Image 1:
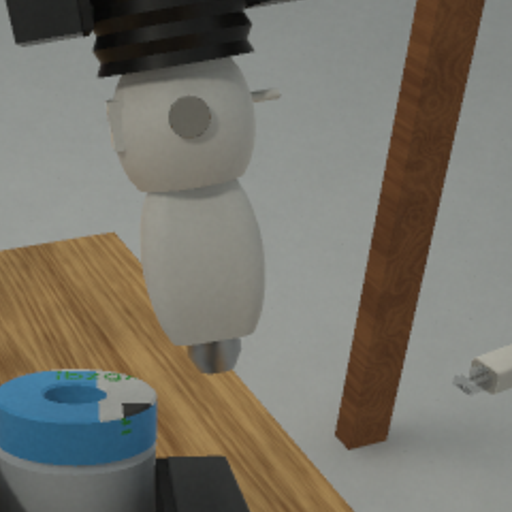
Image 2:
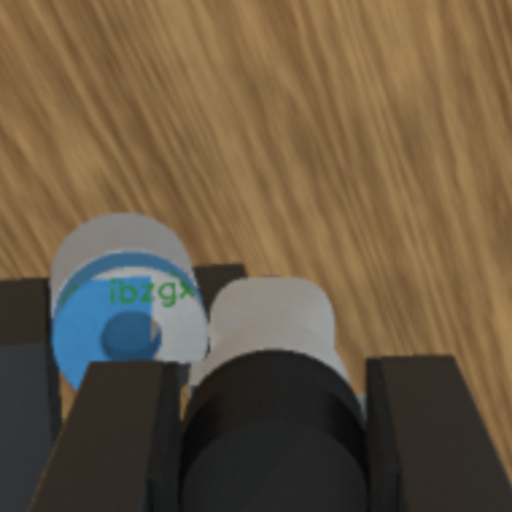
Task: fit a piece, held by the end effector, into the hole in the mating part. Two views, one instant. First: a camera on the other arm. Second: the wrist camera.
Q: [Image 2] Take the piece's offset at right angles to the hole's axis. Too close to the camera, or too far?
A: Too close.
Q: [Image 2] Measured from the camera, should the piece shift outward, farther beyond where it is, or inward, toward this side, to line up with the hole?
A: Outward
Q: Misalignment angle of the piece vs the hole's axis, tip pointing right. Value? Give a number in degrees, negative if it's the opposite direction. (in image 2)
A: 8.6
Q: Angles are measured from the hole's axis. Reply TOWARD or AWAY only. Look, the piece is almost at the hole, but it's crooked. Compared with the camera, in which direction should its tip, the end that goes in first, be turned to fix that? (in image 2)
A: TOWARD
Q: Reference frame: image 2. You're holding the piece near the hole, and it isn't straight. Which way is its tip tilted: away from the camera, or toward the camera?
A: away
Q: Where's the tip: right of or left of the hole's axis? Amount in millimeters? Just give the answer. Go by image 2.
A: 21 mm right
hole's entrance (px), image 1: [75, 392]
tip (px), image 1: [216, 368]
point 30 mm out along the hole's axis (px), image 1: [73, 168]
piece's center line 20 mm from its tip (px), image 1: [197, 228]
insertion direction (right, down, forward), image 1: [0.00, 0.96, 0.29]
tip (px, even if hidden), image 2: [271, 292]
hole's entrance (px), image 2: [132, 339]
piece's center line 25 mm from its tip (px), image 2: [272, 368]
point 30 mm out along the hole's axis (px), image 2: [149, 444]
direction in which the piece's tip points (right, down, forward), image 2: [-0.03, -0.34, 0.94]
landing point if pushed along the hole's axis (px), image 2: [269, 288]
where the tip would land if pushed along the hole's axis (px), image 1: [216, 377]
